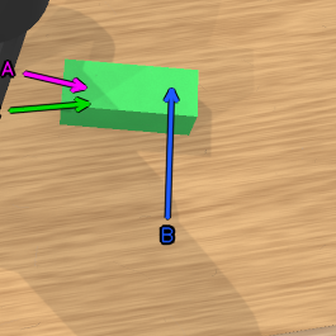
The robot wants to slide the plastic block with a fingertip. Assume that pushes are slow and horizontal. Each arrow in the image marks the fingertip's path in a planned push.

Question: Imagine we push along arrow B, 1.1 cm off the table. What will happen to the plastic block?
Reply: It slides, and turns counterclockwise by about 40° (seen from above).
